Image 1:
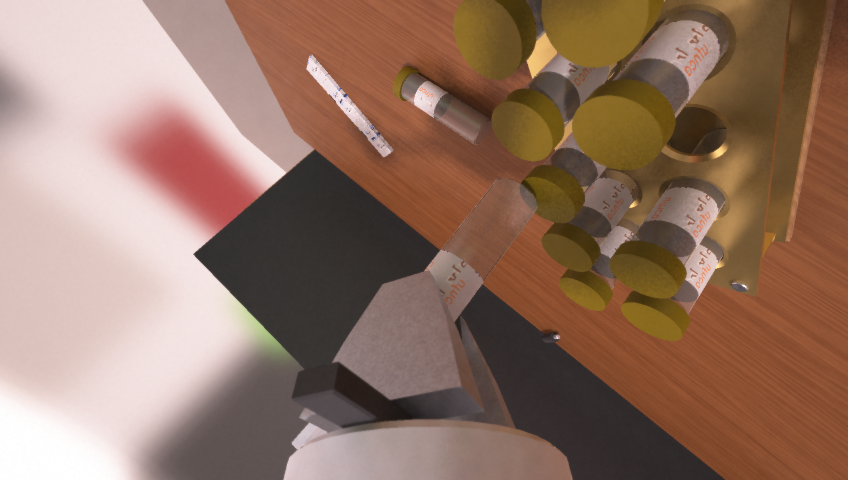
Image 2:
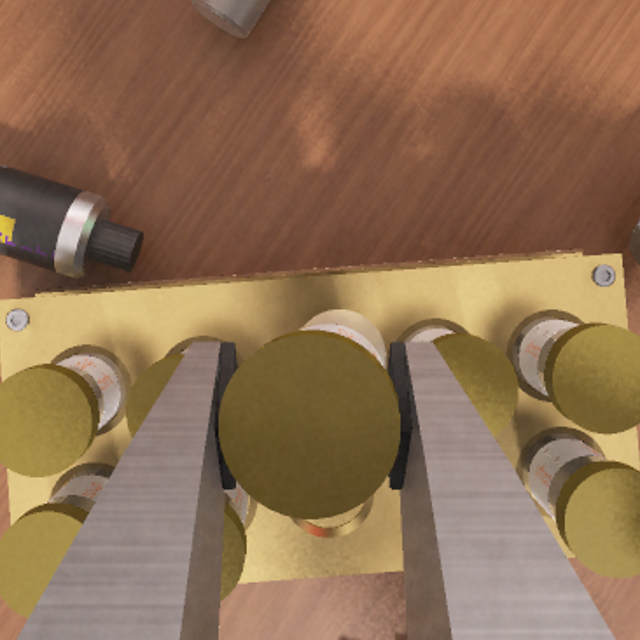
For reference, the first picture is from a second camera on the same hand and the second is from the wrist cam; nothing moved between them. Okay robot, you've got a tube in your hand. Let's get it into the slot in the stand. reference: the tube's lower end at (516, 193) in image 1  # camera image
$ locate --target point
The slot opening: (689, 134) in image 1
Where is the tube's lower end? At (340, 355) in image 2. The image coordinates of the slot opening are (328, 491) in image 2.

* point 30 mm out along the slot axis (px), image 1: (647, 192)
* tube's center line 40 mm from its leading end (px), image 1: (456, 273)
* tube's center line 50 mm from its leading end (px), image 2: (322, 394)
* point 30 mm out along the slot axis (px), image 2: (331, 527)
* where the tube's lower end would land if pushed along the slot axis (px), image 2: (333, 334)
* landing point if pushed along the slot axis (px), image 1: (577, 123)

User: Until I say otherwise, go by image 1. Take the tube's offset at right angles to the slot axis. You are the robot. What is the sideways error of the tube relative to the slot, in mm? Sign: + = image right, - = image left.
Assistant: -34.7 mm

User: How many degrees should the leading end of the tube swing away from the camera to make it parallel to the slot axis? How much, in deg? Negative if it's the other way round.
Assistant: 4

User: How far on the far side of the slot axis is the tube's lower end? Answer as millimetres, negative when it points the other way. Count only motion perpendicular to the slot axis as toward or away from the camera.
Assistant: 21.8

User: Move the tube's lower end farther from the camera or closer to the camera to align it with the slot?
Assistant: closer

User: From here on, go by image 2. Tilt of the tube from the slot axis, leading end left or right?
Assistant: right

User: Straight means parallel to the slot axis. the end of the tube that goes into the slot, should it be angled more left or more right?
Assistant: left

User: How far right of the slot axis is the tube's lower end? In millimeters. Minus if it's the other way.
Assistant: 1.4

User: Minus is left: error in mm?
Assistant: 1.4 mm
